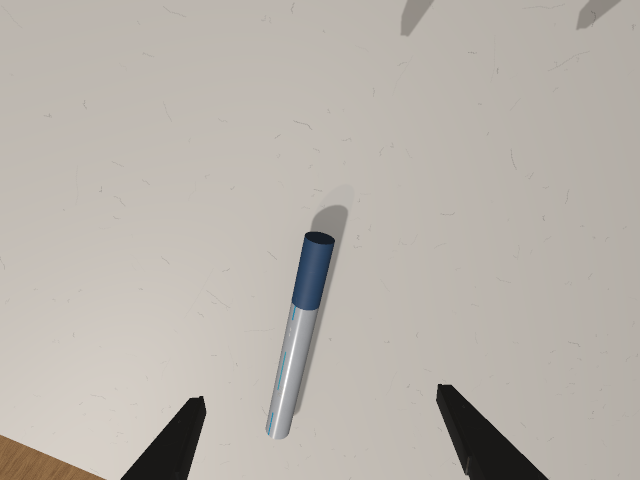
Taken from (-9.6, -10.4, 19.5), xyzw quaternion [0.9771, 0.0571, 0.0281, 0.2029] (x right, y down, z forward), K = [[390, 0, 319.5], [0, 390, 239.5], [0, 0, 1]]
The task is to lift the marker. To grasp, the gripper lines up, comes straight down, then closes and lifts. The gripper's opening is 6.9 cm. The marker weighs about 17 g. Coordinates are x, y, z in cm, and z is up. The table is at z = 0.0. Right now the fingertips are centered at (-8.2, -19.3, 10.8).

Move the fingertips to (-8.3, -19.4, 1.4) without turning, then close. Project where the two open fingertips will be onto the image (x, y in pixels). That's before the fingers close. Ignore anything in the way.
(247, 263) and (380, 256)

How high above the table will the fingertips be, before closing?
1.4 cm

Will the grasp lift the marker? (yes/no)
no
